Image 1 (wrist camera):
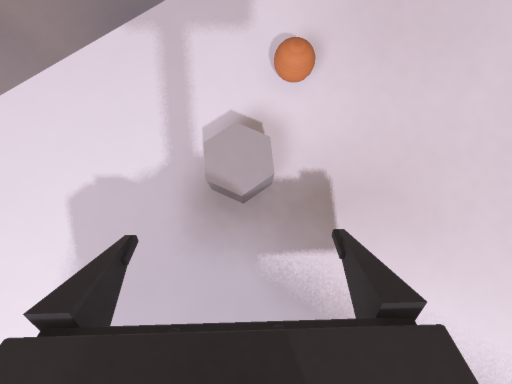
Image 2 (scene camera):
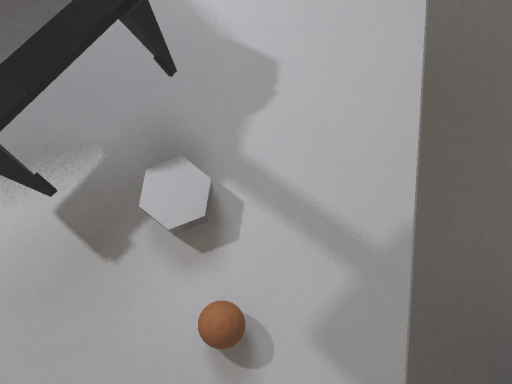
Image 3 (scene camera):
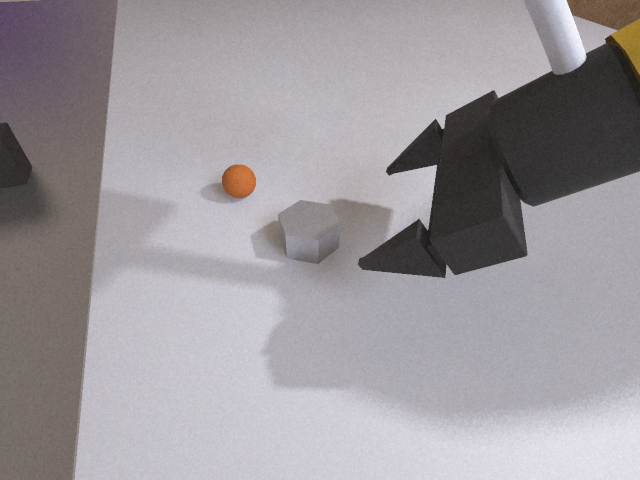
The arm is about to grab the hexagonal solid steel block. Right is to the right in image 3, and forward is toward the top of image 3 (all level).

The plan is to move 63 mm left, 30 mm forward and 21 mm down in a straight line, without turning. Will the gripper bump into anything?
No
